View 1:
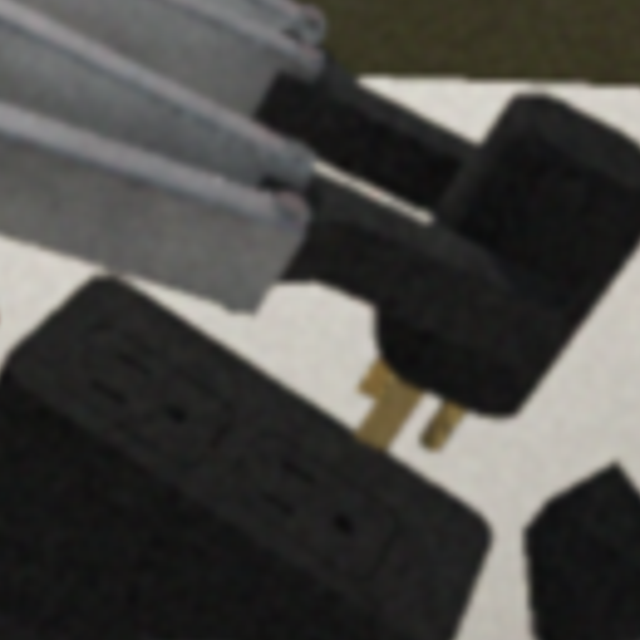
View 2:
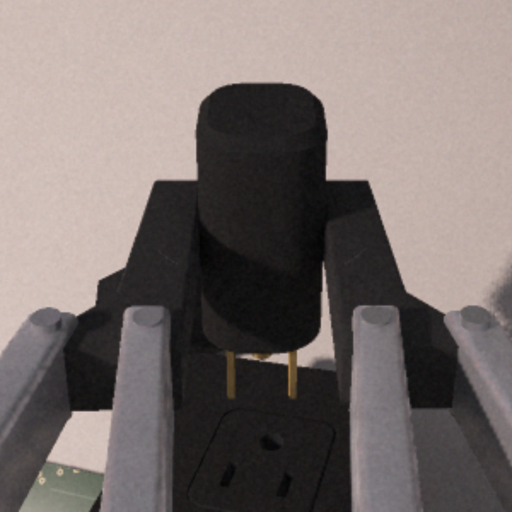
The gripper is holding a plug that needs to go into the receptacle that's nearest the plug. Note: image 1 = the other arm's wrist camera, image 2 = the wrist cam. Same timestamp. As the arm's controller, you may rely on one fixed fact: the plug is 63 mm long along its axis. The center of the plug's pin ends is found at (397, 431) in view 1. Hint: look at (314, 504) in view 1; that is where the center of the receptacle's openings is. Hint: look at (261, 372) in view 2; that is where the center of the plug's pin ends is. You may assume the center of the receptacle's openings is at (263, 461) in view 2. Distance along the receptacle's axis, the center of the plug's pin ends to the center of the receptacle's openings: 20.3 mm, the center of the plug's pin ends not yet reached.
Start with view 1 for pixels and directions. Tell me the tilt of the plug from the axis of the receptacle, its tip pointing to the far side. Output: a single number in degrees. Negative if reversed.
4
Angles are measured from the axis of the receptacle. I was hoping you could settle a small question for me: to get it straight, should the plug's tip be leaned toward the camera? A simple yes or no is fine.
Yes
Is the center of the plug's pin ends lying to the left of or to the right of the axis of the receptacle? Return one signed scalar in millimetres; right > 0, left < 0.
5
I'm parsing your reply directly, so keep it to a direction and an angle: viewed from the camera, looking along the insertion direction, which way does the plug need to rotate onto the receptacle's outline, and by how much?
clockwise 17°
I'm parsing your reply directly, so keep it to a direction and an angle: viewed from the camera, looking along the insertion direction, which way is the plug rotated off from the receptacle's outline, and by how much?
counterclockwise 17°
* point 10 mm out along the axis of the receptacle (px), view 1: (342, 462)
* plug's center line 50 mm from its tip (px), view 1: (553, 204)
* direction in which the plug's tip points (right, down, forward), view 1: [-0.51, 0.69, 0.52]
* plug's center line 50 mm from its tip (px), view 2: (261, 167)
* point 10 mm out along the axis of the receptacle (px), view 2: (260, 425)
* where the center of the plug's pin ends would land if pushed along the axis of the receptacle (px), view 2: (268, 445)
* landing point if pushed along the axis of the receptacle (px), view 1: (338, 518)
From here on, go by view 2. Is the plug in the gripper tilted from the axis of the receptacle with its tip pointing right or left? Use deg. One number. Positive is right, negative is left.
-4
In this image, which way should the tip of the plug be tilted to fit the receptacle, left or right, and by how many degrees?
Right, 4 degrees
